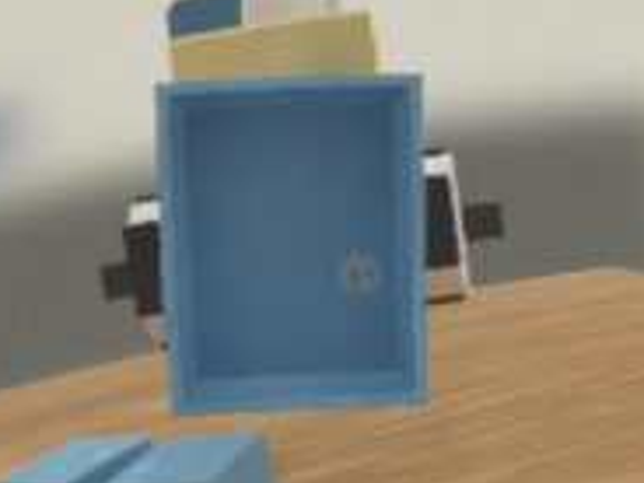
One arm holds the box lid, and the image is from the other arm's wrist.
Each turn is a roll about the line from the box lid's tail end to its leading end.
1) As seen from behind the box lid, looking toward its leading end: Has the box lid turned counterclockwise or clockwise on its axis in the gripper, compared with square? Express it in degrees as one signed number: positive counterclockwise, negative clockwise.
7
